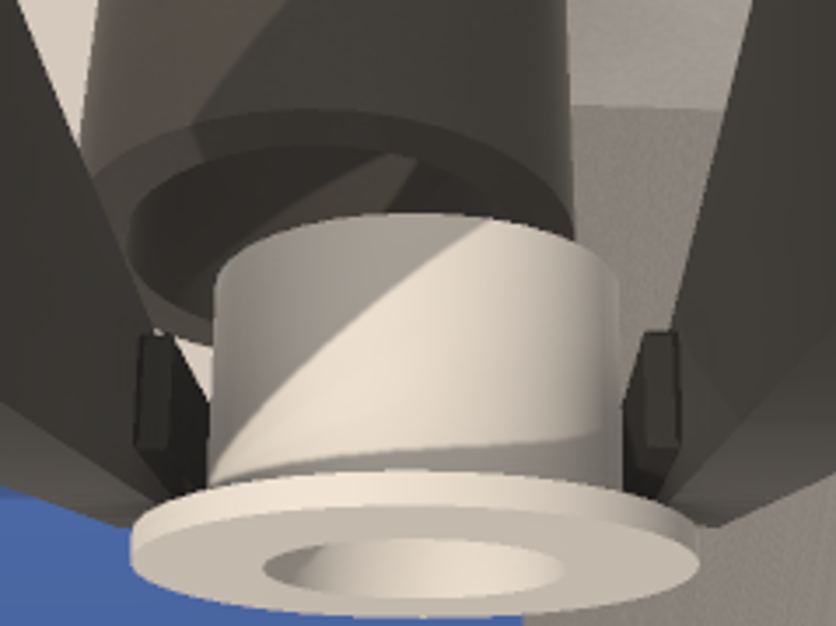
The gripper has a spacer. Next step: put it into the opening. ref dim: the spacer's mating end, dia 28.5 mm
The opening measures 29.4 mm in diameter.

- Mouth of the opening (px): (320, 253)
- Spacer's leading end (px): (417, 294)
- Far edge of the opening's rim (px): (323, 340)
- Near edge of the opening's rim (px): (318, 145)
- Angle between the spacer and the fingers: 90.0°
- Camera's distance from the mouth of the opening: 12.0 cm
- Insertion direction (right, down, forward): [0.00, -0.97, 0.25]
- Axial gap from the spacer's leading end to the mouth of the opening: 6 mm
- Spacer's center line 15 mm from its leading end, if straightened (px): (415, 490)
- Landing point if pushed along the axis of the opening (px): (418, 228)
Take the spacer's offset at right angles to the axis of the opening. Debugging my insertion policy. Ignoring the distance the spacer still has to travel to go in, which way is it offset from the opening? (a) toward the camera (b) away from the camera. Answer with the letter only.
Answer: a
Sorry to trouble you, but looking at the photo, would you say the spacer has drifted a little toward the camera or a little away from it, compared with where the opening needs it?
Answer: toward
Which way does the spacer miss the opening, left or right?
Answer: right
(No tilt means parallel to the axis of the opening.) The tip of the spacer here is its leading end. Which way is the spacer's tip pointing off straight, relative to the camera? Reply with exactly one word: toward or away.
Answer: toward
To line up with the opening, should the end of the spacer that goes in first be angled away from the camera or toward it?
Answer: away
